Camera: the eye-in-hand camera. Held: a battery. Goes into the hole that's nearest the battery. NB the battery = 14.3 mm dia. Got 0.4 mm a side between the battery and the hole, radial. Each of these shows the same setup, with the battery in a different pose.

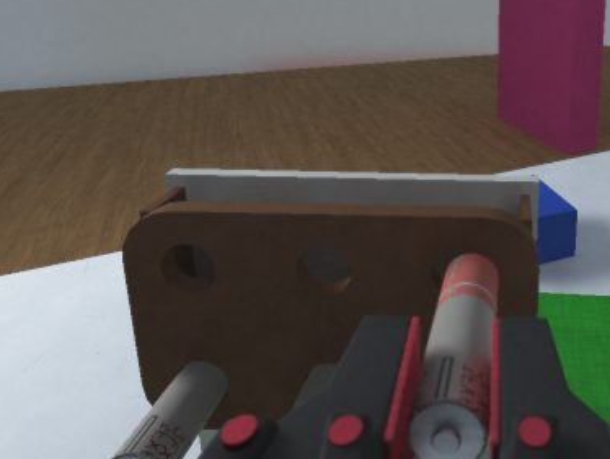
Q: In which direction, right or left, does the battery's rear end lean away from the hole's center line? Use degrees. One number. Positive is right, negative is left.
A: -2
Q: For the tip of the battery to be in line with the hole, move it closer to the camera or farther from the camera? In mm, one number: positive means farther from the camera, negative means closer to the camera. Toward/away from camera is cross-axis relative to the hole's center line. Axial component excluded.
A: 2
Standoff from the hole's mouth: 3 mm

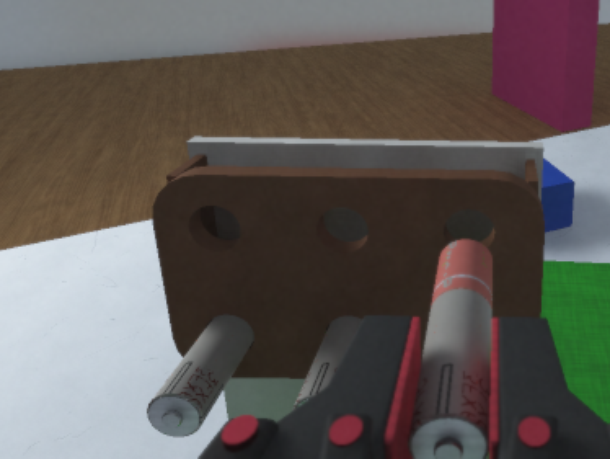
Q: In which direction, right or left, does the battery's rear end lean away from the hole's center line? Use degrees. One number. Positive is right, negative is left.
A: 0
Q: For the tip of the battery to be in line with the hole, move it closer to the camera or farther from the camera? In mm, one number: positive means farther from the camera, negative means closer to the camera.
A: 0
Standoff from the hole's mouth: 15 mm

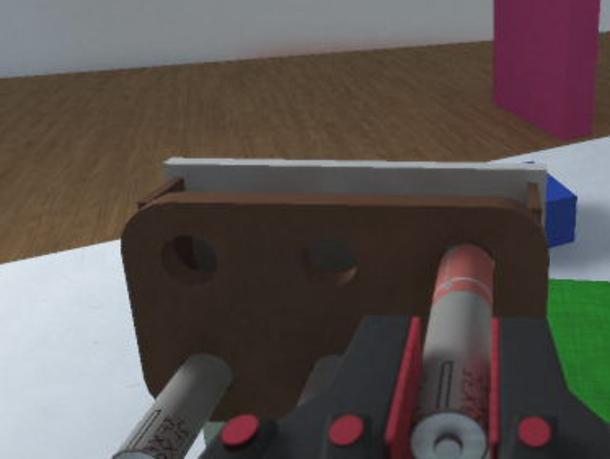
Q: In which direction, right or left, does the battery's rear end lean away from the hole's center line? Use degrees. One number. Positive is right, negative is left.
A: 0
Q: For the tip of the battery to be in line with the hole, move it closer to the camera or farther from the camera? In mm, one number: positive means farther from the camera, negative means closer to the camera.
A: 0
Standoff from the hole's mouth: 1 mm
